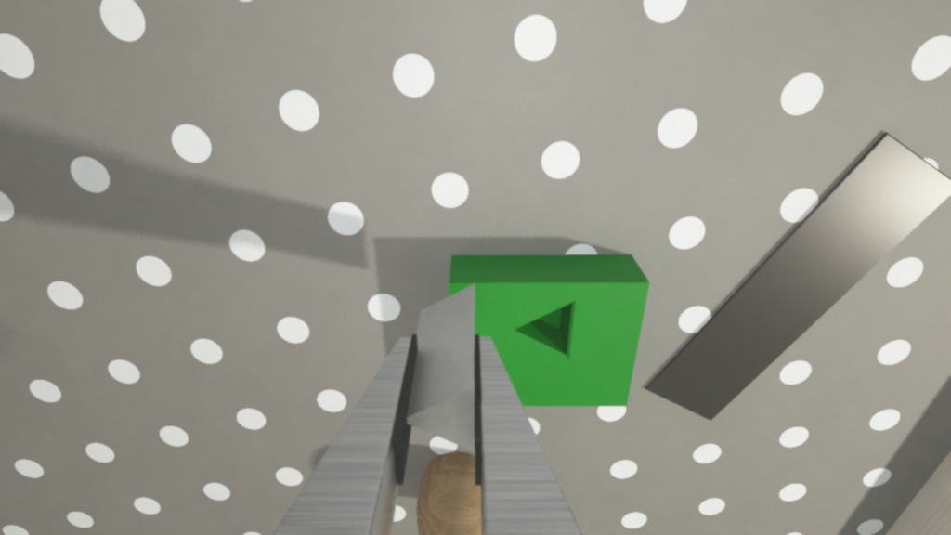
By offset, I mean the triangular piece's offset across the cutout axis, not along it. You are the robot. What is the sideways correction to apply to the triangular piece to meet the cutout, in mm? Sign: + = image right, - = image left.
+29.3 mm
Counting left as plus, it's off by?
29.3 mm
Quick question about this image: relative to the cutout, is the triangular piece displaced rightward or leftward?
It's displaced leftward.
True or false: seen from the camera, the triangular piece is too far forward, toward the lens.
True
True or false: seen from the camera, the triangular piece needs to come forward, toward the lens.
False
